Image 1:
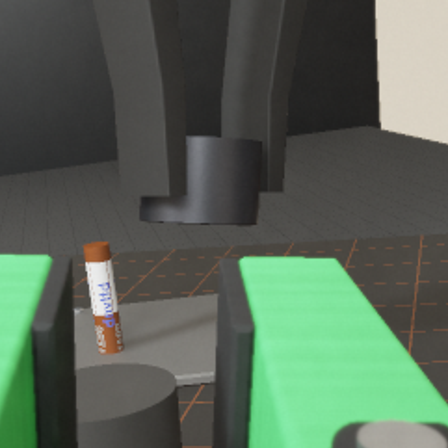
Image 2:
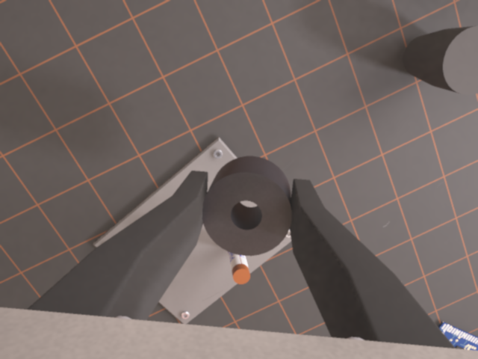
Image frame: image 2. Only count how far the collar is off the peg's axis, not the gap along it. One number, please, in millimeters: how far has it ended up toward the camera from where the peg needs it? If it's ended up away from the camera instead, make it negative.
+40.0 mm
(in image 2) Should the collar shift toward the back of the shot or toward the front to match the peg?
Toward the back
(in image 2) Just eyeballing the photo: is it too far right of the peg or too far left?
It's too far right.
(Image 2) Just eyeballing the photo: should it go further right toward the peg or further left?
It should go further left.
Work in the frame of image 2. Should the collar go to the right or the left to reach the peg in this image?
The left
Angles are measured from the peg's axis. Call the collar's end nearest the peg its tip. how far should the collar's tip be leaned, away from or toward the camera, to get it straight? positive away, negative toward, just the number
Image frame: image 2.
-4°
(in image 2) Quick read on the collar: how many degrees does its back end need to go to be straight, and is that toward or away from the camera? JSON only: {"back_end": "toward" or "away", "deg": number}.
{"back_end": "away", "deg": 4}
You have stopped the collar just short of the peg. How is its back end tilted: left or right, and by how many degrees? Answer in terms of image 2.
Left, 12°
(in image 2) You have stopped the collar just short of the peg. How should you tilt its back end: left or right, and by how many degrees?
Right, 12°
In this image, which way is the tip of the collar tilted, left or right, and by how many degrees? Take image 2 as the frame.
Right, 12 degrees
